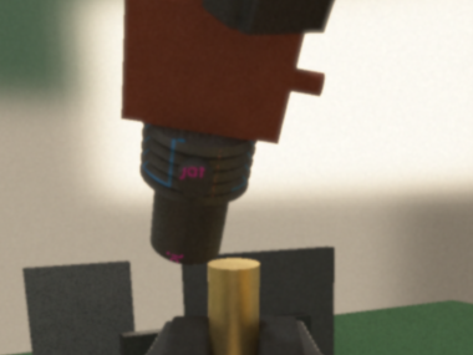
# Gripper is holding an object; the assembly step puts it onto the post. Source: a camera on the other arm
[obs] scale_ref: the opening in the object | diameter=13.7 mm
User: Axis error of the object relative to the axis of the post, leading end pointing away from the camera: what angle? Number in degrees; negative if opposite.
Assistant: 27
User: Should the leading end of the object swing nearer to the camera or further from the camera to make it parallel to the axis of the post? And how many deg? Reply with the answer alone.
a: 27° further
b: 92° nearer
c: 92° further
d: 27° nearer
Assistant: d
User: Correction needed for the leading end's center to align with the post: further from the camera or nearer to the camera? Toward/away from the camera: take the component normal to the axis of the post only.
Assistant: Nearer
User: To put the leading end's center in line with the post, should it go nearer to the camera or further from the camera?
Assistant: Nearer
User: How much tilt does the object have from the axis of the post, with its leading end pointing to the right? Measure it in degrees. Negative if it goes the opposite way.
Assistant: -9
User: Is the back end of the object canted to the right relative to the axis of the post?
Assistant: Yes
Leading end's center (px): (185, 243)
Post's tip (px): (233, 263)
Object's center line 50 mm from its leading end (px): (214, 24)
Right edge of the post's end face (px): (259, 263)
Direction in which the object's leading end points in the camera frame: [-0.17, 0.69, 0.70]
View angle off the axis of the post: 78°
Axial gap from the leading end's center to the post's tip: 4.8 mm
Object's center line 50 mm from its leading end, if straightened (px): (178, 13)
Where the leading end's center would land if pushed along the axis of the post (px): (186, 262)
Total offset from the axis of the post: 11.9 mm
